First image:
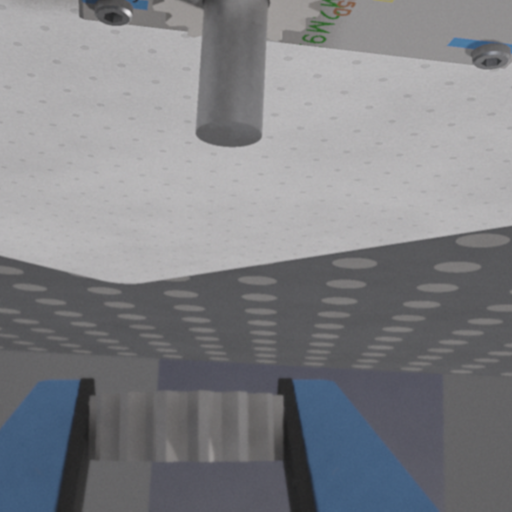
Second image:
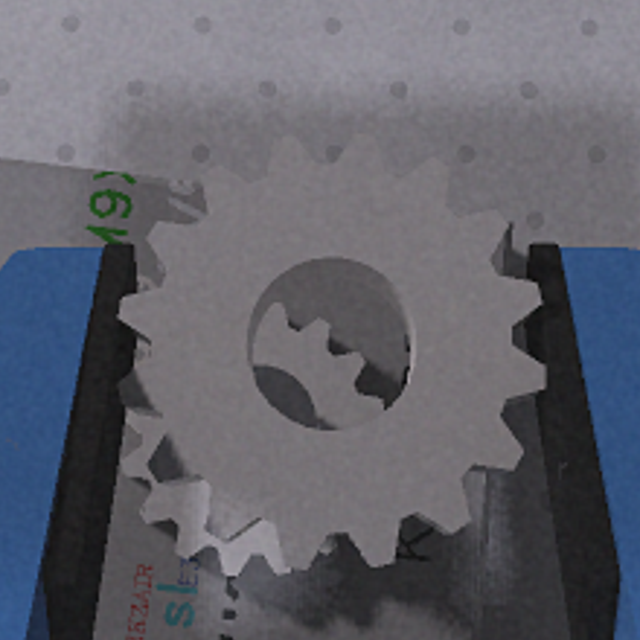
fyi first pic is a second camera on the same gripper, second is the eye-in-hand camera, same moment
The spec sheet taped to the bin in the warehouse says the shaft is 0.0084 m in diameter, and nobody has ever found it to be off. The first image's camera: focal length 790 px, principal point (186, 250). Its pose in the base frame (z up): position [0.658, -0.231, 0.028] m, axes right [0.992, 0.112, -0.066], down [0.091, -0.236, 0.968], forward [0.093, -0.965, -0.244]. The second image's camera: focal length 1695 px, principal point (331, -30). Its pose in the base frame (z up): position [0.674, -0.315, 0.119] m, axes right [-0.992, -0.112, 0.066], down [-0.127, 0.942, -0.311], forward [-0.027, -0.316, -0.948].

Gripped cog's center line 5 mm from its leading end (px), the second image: (331, 347)
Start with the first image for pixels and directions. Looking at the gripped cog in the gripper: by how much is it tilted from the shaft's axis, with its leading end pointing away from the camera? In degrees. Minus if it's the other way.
0
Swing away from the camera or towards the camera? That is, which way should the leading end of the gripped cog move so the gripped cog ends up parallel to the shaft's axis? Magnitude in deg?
0°
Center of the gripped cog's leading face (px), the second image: (331, 356)
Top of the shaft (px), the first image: (228, 134)
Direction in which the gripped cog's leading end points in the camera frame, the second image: [0.00, 0.32, 0.95]
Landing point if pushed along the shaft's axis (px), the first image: (203, 138)
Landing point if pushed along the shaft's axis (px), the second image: (302, 398)
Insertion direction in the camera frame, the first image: [0.07, -0.97, 0.24]
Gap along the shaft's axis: 32.4 mm
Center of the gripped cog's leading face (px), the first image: (186, 397)
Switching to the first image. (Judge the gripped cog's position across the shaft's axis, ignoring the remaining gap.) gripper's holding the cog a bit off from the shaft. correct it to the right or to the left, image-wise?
to the right
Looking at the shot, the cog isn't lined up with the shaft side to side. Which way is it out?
Left
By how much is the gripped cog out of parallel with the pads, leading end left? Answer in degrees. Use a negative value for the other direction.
0
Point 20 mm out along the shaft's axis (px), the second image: (268, 404)
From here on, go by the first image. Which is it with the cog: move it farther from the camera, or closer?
Move it closer to the camera, 1.8 mm.
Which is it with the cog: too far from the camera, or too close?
Too far from the camera, 1.8 mm.
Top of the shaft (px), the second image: (259, 423)
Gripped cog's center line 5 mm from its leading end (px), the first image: (186, 440)
